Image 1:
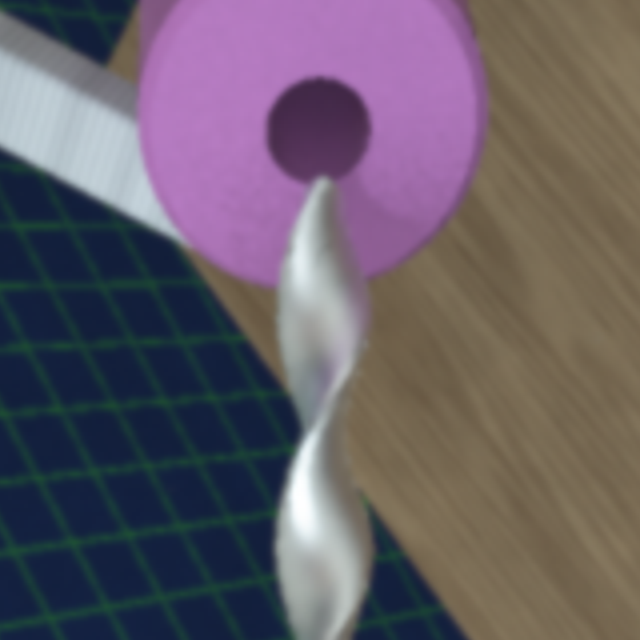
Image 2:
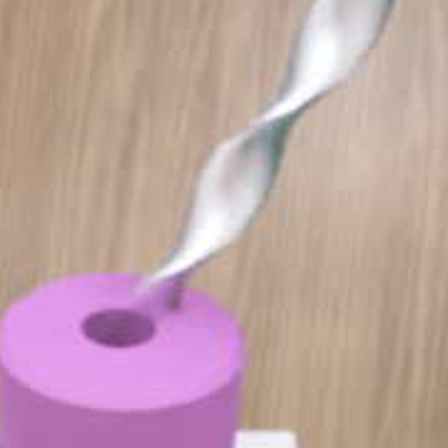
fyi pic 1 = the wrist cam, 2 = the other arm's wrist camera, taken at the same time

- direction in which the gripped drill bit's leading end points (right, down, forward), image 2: [-0.52, 0.78, 0.35]
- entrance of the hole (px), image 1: (318, 132)
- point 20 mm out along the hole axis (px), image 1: (332, 269)
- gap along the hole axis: 2 mm
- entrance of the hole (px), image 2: (118, 327)
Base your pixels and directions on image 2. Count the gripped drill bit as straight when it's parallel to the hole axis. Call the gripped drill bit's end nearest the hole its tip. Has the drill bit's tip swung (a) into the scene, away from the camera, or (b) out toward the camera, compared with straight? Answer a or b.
b
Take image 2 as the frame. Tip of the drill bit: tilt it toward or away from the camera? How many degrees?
Away, 15°
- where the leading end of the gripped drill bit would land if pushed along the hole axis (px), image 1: (323, 190)
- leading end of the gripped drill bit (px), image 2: (155, 300)
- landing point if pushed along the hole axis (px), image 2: (154, 317)
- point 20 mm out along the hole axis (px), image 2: (126, 149)
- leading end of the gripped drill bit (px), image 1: (324, 204)
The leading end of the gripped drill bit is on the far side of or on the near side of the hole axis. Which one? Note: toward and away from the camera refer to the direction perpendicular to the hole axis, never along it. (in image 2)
far side
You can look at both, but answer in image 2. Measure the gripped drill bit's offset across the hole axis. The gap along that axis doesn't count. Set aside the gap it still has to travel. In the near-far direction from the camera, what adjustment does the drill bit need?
Move it nearer the camera.
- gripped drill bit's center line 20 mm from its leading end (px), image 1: (324, 453)
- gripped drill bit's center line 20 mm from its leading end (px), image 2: (265, 138)
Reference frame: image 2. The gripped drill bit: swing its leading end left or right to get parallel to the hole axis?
right
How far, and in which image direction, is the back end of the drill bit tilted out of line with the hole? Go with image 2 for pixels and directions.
30° to the right
